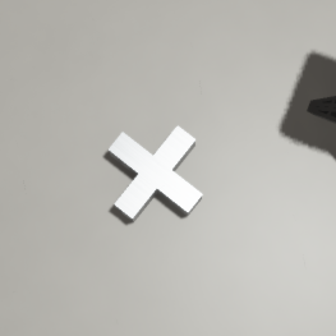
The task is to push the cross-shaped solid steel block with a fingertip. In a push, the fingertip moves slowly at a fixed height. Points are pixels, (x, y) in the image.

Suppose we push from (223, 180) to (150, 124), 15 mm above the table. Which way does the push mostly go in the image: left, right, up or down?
left

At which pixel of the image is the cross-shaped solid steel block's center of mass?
(155, 174)

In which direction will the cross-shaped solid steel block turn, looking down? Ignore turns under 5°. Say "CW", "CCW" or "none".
CCW
